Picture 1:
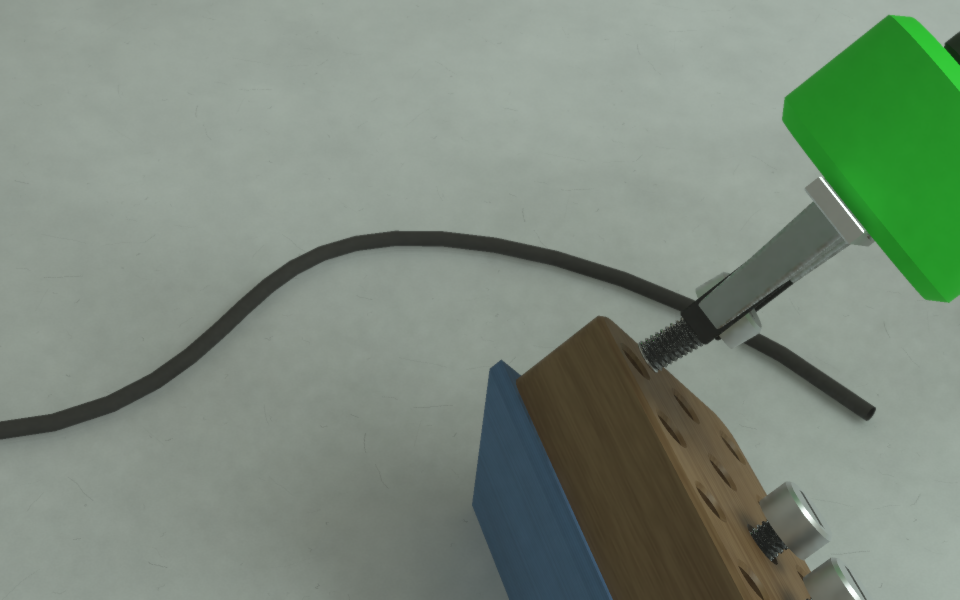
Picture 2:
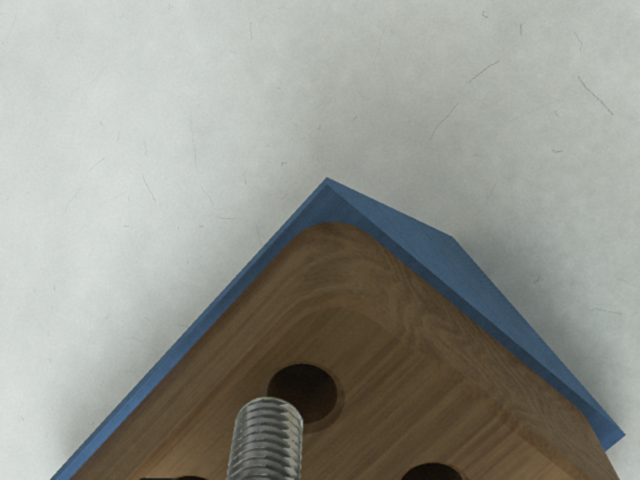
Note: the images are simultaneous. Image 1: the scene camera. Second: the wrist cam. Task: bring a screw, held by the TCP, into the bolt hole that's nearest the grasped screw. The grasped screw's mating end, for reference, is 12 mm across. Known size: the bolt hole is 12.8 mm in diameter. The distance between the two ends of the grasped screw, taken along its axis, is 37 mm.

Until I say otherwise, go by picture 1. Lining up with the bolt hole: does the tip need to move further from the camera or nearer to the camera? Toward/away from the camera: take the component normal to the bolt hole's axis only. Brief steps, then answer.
Picture 1: tip at (646,358), bolt hole at (635,361)
Picture 2: tip at (269,421), bolt hole at (301,398)
Let g be the gap along the axis, d the offset away from picture 1's camera, and s the offset downward in picture 1
s ≈ 1.4 mm
In picture 1 it looks 3.6 mm out along the axis: 0.98 g + 0.18 d = 3.6
In picture 2 it looks -5.5 mm across the axis (right is positive): 1.0 d + 0.08 s = -5.5
Solving: g = 4.7 mm, d = -5.6 mm
Answer: Further

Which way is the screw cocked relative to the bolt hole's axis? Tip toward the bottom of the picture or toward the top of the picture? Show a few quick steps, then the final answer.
Tip at (646,358)
10 mm back along its center line: (672,342)
If it were straight, that would be at (670,339)
The difference has a component of 3.7 px toward the bottom of the picture
At about 3.09 px/mm, that's 3.7 / 3.09 = 1.2 mm
Its tail end leans asin(1.2 / 10) = 7° that way, so its tip points toward the top of the picture
Answer: Up

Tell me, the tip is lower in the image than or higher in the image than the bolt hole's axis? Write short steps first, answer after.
Tip at (646,358), bolt hole at (635,361)
Gap along the axis ≈ 4.7 mm
Pushed straight in, it lands at (635,366)
Its miss has a component of 4.2 px toward the bottom of the picture
Scale that way ≈ 3.06 px/mm
Offset = 4.2 / 3.06 = 1.4 mm
Answer: Lower
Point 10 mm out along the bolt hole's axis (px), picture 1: (659,343)
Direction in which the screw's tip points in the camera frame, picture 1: [-0.82, 0.51, 0.25]
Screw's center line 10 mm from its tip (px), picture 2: (265,463)
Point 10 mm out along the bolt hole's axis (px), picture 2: (300,431)
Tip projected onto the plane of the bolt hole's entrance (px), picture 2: (271,406)
